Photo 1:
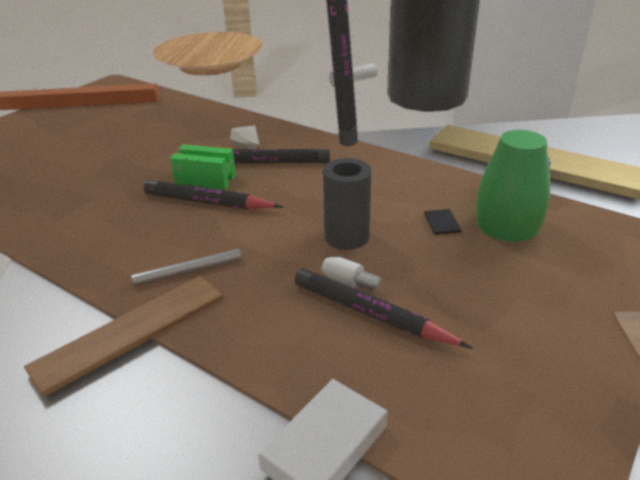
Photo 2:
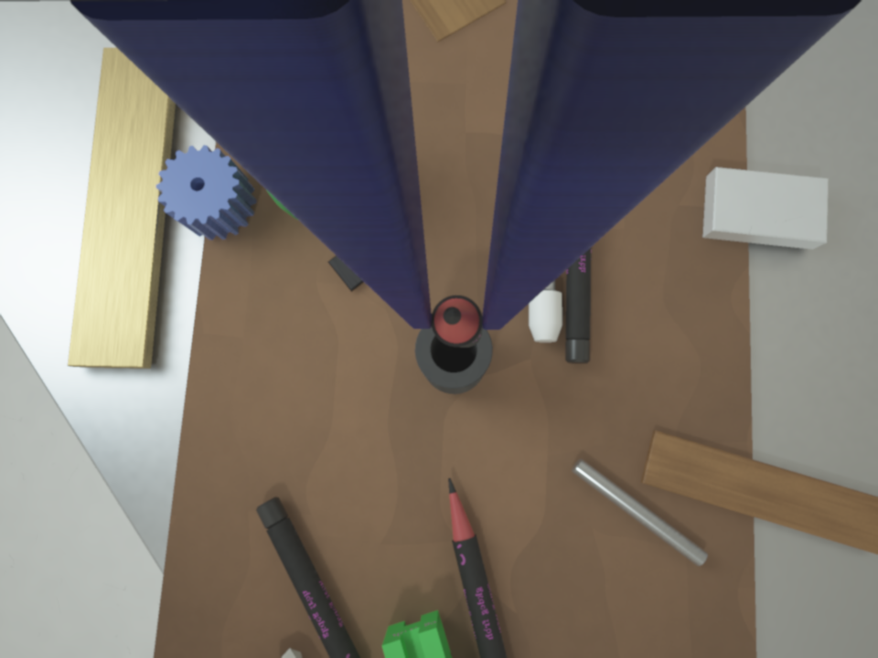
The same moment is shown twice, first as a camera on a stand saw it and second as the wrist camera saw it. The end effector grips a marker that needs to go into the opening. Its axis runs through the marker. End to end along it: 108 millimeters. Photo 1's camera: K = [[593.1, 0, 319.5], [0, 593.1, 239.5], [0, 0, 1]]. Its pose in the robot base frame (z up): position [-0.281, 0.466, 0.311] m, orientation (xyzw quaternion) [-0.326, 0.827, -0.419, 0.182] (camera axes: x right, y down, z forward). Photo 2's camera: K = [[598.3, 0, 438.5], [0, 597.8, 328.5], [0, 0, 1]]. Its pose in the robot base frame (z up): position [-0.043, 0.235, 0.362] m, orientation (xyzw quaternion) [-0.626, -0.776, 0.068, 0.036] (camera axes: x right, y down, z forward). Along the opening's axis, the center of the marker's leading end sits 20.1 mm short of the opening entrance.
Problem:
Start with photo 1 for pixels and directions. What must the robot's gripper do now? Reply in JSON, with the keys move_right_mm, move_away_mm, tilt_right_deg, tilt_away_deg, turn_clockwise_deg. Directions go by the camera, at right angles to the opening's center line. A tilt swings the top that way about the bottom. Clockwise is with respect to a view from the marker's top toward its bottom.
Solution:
{"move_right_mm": -1.2, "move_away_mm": 5.8, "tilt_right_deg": 5, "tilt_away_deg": -5, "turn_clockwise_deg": 0}
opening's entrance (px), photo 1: (347, 169)
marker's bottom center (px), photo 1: (349, 143)
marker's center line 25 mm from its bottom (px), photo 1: (345, 101)
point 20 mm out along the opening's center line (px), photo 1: (347, 139)
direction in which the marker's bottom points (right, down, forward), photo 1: [0.11, 0.86, 0.50]
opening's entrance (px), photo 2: (453, 349)
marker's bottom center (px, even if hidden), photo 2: (466, 331)
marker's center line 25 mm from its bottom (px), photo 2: (464, 329)
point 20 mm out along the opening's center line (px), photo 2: (453, 342)
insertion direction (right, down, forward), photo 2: [0.03, 0.15, 0.99]
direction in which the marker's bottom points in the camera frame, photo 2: [0.07, 0.03, 1.00]
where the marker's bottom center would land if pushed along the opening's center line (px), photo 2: (465, 339)
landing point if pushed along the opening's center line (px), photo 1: (349, 173)
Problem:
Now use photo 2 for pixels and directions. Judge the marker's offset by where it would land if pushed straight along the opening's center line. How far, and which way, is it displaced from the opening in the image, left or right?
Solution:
4.5 mm right
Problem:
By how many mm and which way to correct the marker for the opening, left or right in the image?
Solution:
4.5 mm left
